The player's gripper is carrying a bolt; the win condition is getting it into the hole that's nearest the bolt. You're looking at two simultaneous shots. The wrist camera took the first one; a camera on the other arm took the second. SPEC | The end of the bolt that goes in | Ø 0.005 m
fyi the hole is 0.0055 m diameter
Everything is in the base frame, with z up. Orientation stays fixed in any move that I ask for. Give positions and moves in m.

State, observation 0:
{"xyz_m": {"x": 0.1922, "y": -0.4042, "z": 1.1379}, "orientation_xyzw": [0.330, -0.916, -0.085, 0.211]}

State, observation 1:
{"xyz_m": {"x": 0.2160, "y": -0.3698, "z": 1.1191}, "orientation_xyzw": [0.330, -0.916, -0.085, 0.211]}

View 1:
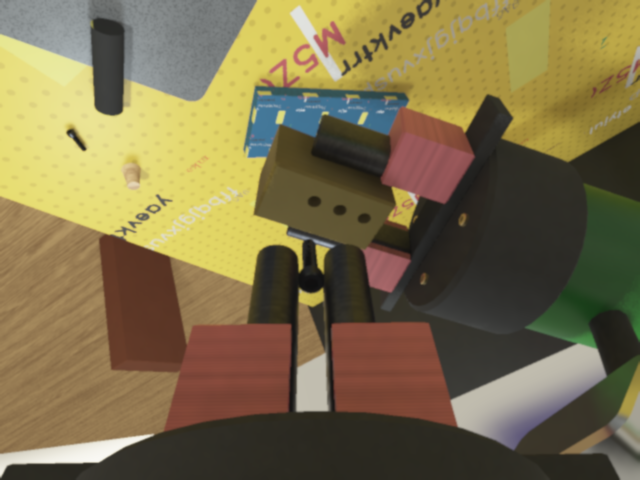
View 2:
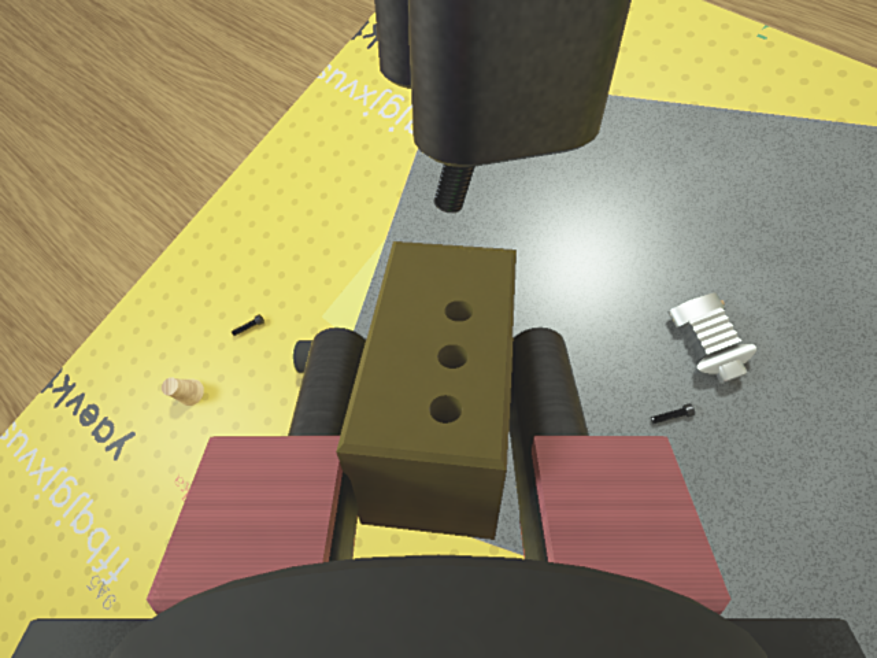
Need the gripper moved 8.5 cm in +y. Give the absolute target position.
{"x": 0.2160, "y": -0.2848, "z": 1.1191}
